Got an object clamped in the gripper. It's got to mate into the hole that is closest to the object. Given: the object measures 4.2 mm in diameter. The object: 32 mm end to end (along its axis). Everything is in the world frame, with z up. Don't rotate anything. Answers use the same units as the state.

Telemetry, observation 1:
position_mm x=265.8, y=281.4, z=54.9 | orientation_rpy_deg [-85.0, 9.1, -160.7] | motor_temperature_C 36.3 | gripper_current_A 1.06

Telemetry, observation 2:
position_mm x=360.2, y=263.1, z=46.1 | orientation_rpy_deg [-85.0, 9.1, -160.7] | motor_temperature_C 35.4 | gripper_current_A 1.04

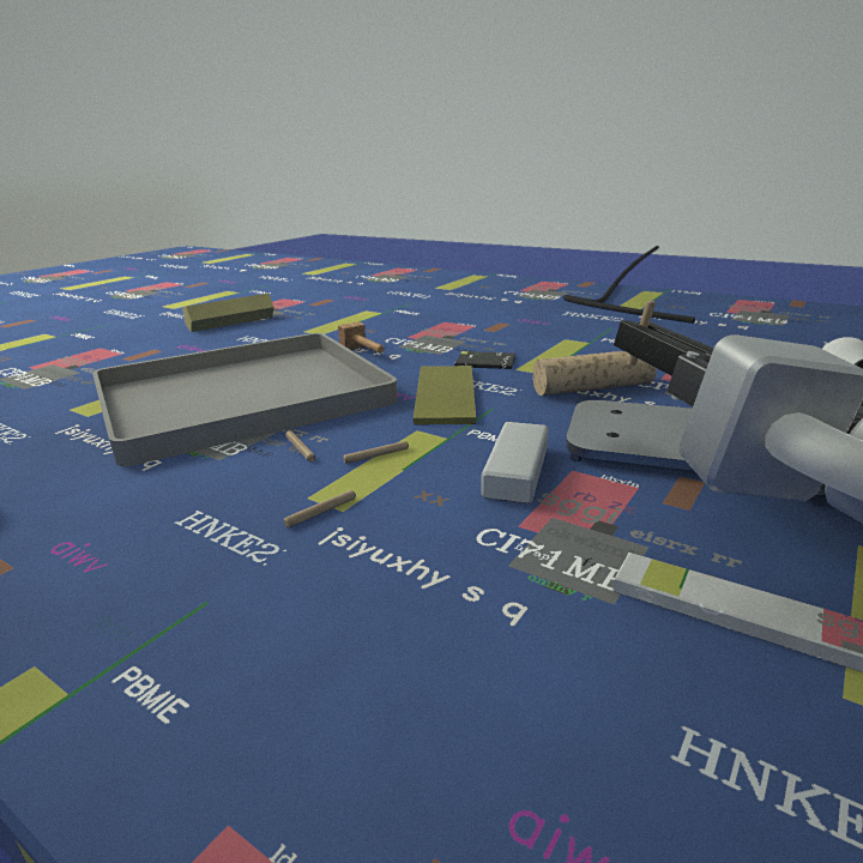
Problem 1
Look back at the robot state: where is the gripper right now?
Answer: x=360.2, y=263.1, z=46.1
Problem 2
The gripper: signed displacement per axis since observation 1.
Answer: x=94.4, y=-18.3, z=-8.8
